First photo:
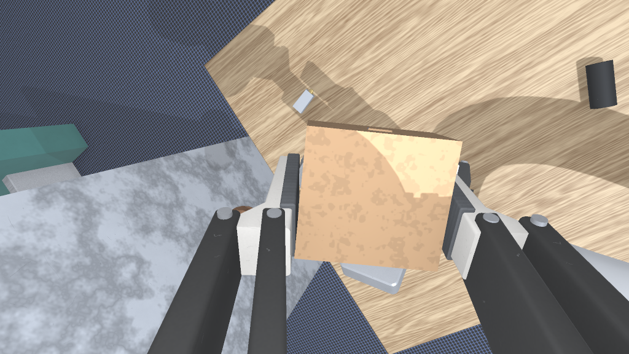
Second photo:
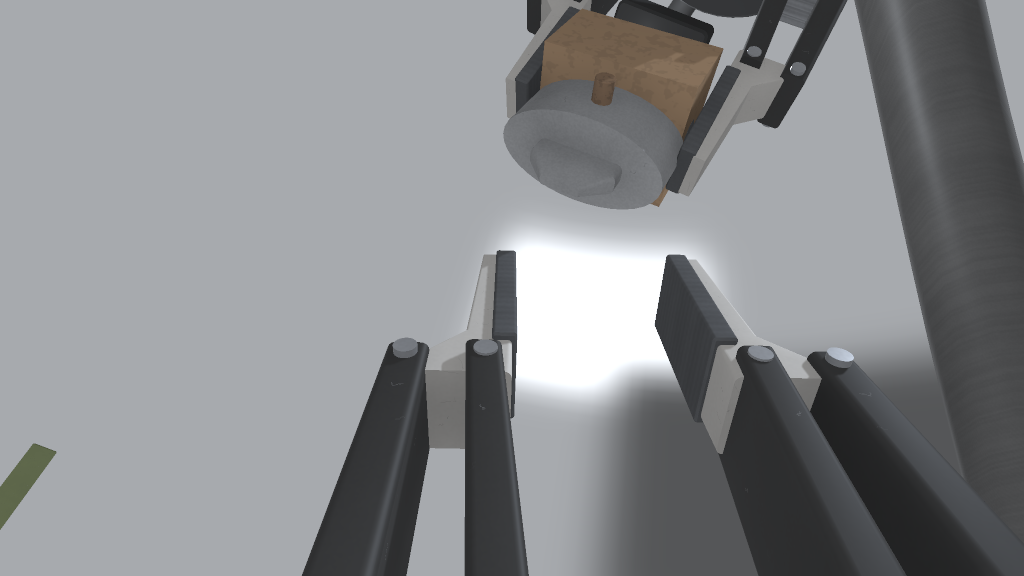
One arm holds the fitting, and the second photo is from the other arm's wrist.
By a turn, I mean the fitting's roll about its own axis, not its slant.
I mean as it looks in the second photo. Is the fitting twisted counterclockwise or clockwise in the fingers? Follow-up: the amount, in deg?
counterclockwise, 4.2°

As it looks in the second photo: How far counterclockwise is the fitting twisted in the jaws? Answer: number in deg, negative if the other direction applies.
4.2

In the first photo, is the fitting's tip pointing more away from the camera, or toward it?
away

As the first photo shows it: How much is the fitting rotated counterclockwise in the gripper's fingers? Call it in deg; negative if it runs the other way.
-4.2

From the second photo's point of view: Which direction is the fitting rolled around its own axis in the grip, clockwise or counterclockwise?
counterclockwise
